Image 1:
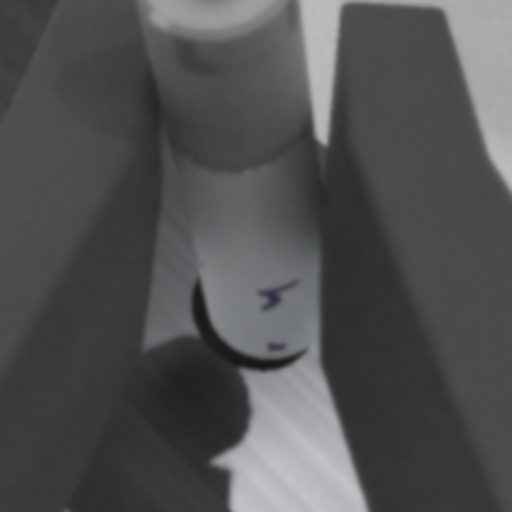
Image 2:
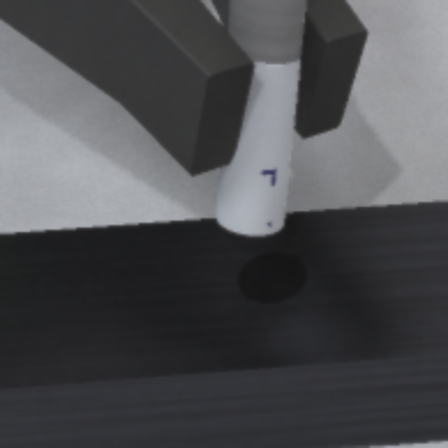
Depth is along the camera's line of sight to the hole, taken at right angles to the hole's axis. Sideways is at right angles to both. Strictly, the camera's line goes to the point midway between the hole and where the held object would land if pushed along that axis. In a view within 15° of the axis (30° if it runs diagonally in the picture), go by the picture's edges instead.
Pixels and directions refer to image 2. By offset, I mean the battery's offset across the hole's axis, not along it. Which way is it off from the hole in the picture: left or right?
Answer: Left
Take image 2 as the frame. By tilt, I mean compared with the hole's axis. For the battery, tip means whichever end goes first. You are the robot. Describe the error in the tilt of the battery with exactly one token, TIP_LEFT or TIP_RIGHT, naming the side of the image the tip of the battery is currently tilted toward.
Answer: TIP_LEFT
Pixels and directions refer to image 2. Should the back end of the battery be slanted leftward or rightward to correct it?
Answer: It should be slanted leftward.
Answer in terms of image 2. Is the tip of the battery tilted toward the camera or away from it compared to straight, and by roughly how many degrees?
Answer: Toward the camera, 13°
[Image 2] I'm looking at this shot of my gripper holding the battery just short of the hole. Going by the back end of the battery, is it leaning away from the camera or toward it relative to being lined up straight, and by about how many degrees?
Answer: Away from the camera, 13°
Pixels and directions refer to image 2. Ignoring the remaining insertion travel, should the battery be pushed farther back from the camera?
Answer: No.
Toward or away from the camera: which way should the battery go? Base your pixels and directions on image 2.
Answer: Toward the camera
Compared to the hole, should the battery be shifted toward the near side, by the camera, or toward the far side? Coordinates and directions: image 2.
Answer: Toward the near side, 4.2 mm.
